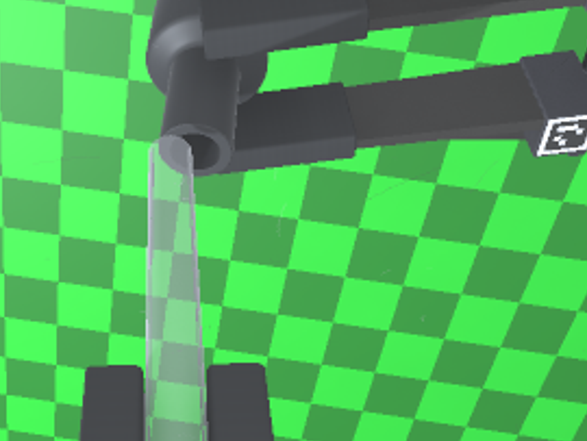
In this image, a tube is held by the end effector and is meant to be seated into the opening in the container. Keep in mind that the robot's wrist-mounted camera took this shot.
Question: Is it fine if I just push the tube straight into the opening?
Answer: No. Swing the tube's rear end 5° to the left and 15° further from the camera, pivoting on its leading end. Shift the tube 6 mm to the right and 11 mm further from the camera. Then push it straight in.
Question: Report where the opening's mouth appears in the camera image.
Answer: [195, 152]
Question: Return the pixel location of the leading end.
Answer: [170, 154]
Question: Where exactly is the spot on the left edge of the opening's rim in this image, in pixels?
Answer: [169, 148]
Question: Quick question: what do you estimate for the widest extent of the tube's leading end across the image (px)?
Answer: 43
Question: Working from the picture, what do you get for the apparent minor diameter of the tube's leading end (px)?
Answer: 37
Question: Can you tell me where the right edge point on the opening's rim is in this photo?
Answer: [220, 155]
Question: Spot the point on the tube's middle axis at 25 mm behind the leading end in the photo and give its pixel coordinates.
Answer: [171, 212]
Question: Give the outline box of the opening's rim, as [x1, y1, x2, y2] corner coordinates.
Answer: [169, 133, 220, 169]
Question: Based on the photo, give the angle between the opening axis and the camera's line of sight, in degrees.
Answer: 46
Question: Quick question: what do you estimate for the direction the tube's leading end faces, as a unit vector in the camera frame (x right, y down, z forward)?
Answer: [-0.01, -0.66, 0.75]
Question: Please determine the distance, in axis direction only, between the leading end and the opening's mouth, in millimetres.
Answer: 12
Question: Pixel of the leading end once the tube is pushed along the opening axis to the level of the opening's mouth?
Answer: [175, 120]
